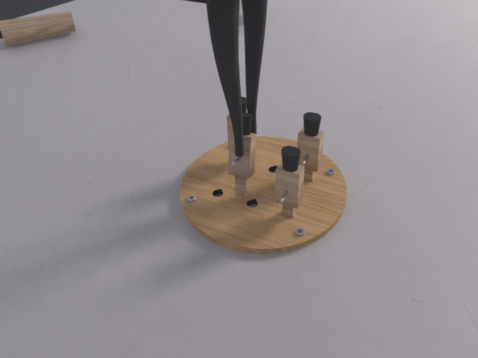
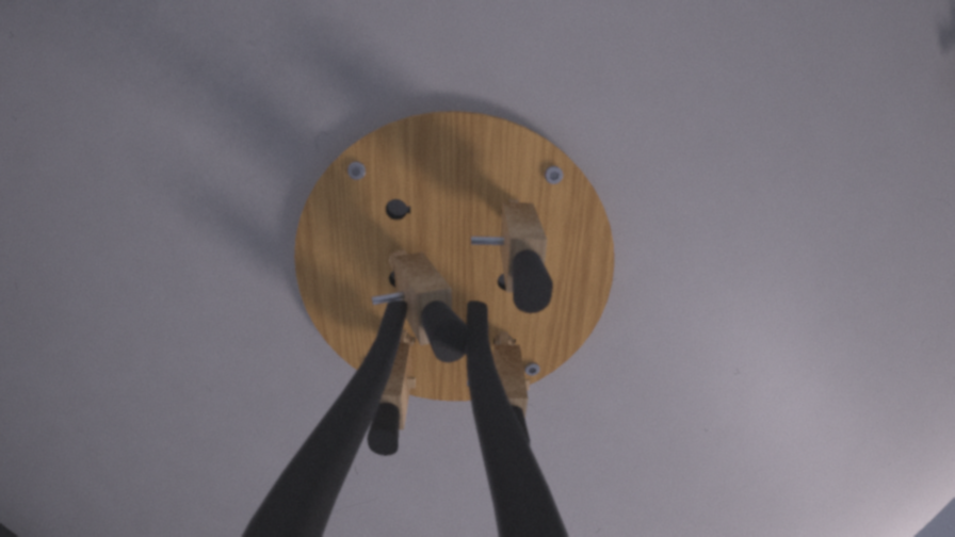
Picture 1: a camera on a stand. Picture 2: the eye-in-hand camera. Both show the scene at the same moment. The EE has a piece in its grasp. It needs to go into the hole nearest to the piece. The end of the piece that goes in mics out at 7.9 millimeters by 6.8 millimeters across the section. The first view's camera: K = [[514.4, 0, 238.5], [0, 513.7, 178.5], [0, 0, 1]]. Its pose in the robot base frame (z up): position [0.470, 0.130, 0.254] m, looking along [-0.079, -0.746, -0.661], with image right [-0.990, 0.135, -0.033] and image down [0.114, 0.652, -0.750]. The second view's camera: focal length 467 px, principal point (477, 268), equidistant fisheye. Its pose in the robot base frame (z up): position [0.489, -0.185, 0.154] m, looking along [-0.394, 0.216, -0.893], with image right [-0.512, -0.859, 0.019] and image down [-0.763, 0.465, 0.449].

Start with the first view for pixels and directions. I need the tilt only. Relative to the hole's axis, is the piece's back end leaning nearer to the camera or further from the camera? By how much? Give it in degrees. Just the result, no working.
20 degrees further
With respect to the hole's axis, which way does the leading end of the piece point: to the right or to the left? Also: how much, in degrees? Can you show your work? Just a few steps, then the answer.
Leading end at (240, 198)
50 mm back along its center line: (243, 129)
If it were straight, that would be at (237, 141)
The difference has a component of 5.7 px to the right
At about 1.55 px/mm, that's 5.7 / 1.55 = 3.7 mm
Its back end leans asin(3.7 / 50) = 4° that way, so its leading end points to the left
Final answer: 4 degrees left
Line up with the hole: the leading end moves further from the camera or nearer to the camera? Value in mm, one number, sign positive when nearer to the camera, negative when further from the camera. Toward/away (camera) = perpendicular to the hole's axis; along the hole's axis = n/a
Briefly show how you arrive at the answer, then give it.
The first view: leading end at (240, 198), hole at (252, 203)
The second view: leading end at (397, 258), hole at (399, 279)
Let g be the gap along the axis, d the offset away from the first view's camera, and s the offset to the right in the first view
s ≈ -8.2 mm
In the first view it looks 3.6 mm out along the axis: 0.72 g + 0.7 d + 0.01 s = 3.6
In the second view it looks -7.0 mm out along the axis: 0.49 g - 0.58 d + 0.65 s = -7.0
Solving: g = 1.3 mm, d = 4.0 mm
Final answer: +4.0
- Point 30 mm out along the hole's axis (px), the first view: (251, 170)
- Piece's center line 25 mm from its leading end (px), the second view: (414, 285)
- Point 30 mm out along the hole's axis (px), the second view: (386, 324)
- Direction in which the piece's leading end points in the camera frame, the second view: [-0.36, -0.35, 0.86]
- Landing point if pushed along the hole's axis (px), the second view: (398, 256)
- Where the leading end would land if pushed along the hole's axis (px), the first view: (240, 200)
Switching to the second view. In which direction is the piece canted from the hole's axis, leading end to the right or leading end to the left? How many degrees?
18 degrees left
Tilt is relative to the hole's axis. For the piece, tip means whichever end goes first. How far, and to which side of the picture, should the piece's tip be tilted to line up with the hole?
18° to the right
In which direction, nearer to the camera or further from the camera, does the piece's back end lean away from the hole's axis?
Nearer
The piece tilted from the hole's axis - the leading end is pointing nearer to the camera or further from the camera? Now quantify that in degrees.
11 degrees further
